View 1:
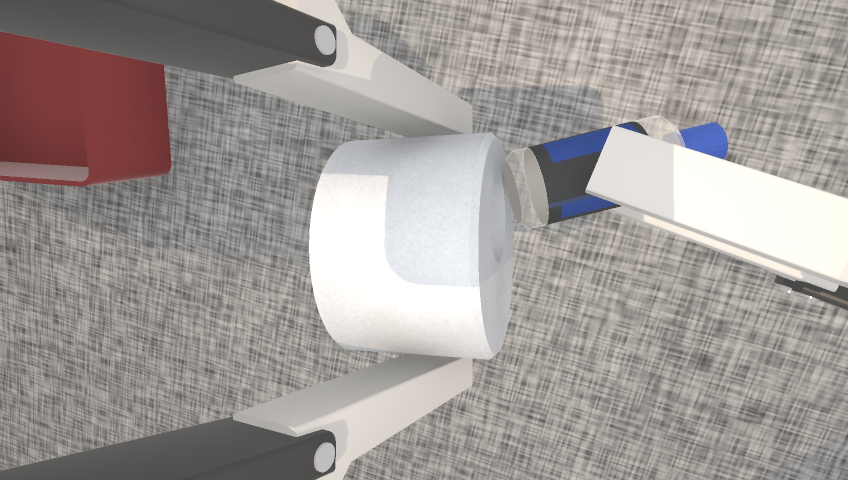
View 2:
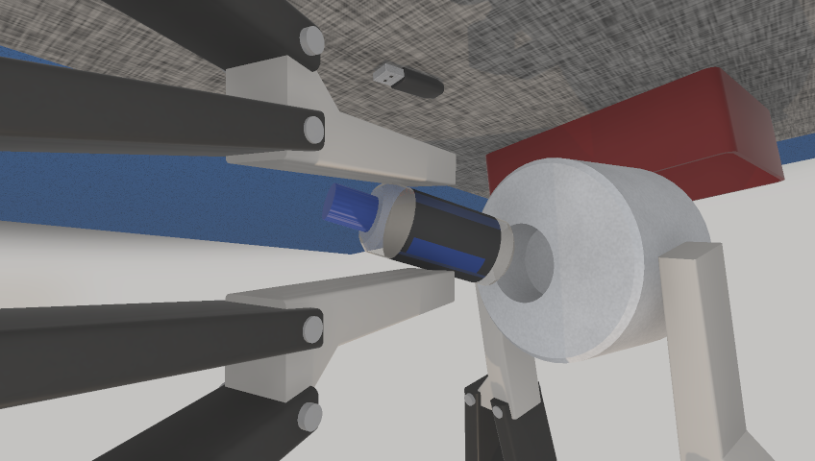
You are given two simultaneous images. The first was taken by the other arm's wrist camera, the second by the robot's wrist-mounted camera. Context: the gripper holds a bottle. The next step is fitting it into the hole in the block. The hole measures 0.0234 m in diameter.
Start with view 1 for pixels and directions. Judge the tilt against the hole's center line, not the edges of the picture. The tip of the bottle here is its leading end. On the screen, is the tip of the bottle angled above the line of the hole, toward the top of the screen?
No

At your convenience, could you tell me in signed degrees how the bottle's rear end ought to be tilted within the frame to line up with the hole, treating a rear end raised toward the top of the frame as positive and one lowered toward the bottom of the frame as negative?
-13°

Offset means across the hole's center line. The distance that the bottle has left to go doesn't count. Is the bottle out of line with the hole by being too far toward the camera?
No

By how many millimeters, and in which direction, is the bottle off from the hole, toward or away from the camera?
3 mm away from the camera

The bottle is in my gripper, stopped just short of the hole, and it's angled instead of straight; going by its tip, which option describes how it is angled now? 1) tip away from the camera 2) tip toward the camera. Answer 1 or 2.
2

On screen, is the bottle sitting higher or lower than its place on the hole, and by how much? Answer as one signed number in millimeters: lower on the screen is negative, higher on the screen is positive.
+6 mm

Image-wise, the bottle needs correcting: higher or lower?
Lower

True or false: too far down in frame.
False
